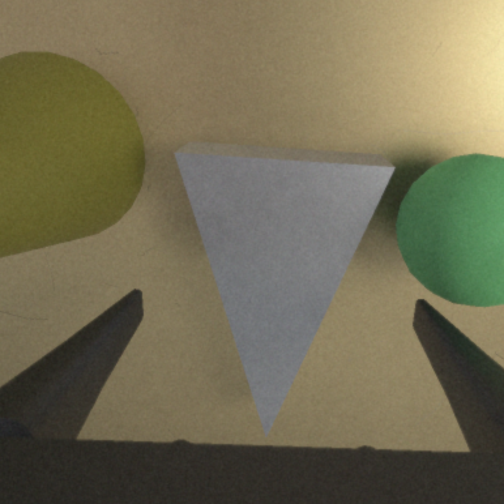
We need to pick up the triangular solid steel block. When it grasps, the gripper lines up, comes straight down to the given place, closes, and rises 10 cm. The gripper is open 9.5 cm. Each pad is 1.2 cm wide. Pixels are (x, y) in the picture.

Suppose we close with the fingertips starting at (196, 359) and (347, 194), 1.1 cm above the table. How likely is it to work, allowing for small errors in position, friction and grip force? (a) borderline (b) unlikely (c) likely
b
